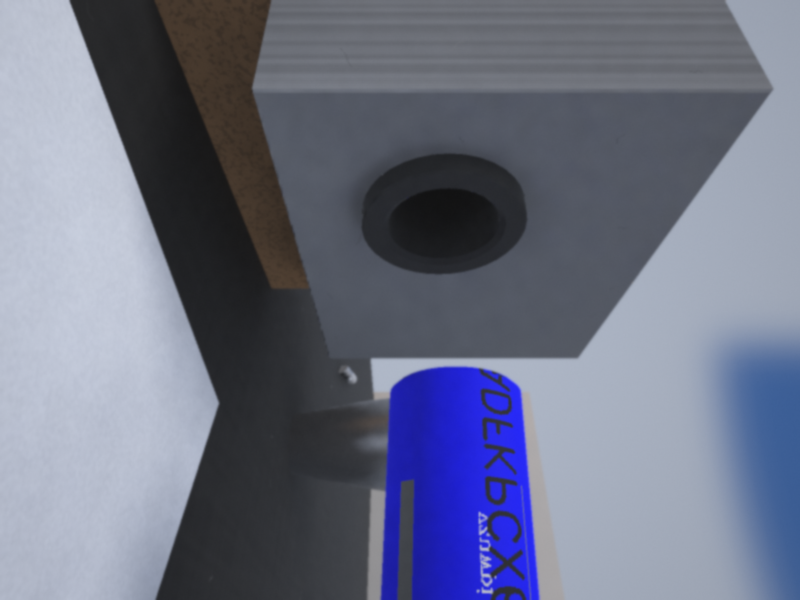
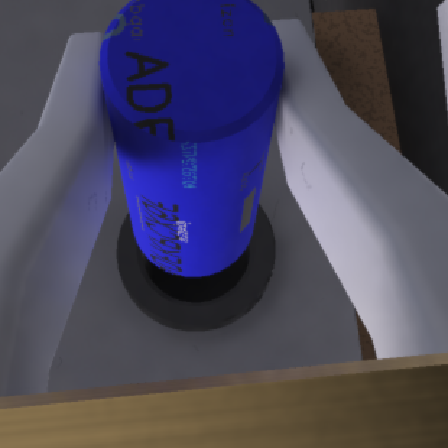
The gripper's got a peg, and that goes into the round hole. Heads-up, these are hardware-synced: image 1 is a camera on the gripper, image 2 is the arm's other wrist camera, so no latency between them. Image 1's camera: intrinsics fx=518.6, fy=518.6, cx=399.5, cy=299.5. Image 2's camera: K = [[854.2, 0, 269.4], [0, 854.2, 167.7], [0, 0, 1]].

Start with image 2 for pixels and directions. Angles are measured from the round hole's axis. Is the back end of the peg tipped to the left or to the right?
right
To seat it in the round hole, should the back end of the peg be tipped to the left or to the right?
left
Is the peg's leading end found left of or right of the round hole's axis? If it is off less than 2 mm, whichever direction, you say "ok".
ok
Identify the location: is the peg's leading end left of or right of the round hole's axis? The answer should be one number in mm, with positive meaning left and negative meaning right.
-0.1
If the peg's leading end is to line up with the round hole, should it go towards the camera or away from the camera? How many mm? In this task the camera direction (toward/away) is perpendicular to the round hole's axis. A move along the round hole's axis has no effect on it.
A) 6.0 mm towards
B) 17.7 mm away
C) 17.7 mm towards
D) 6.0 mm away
D
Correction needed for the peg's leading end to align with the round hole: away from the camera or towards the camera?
Away
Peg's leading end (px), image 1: (454, 389)
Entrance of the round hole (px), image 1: (443, 230)
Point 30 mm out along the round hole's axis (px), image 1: (451, 379)
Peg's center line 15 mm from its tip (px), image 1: (456, 496)
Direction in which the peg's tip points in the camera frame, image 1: [0.03, -0.86, 0.51]
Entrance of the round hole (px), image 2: (196, 248)
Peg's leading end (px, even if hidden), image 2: (193, 219)
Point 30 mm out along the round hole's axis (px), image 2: (190, 193)
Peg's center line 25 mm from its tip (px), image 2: (193, 156)
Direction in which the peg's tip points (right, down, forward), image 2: [-0.08, 0.39, 0.92]
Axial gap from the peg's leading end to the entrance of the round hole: 34.0 mm
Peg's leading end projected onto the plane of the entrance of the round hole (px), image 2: (199, 277)
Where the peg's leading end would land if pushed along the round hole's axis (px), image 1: (444, 210)
